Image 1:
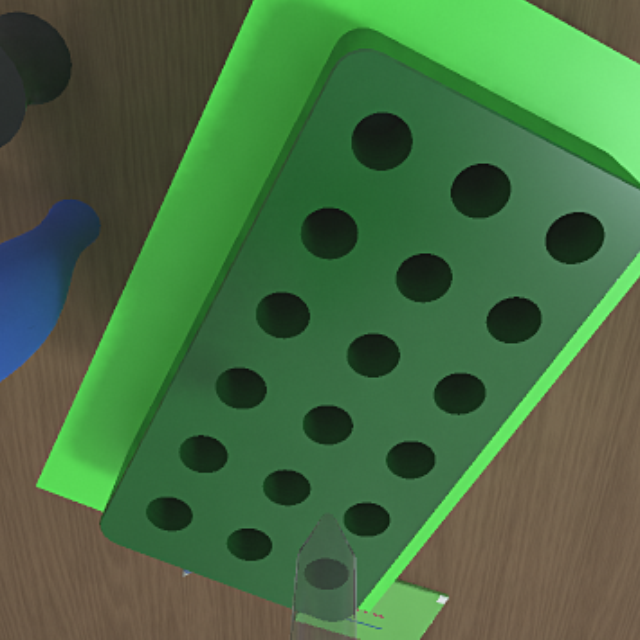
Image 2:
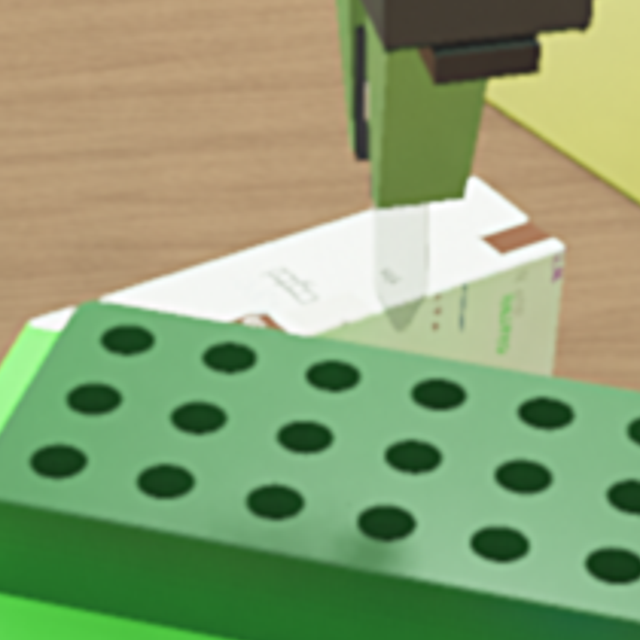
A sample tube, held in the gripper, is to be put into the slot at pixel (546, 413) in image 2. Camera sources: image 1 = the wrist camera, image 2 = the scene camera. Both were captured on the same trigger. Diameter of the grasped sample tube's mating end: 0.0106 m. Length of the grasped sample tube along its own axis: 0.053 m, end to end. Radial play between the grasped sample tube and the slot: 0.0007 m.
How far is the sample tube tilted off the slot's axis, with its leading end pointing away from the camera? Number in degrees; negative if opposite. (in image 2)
1
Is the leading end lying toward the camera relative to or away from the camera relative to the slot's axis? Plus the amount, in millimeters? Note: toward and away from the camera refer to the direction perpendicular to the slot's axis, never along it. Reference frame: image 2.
18.6 mm toward
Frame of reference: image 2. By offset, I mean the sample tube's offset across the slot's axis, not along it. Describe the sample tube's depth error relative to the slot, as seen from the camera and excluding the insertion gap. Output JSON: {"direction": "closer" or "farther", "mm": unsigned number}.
{"direction": "closer", "mm": 18.6}
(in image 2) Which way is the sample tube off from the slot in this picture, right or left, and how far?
Left, 30.1 mm
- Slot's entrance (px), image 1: [366, 519]
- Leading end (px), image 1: [328, 518]
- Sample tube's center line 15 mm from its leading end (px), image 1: [325, 586]
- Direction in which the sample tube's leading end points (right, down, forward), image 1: [0.04, -0.36, 0.93]
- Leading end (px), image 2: [400, 327]
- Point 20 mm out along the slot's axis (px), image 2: [554, 331]
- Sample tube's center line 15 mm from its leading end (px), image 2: [401, 262]
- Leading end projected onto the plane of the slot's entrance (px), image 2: [392, 456]
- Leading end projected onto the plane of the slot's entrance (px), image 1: [331, 411]
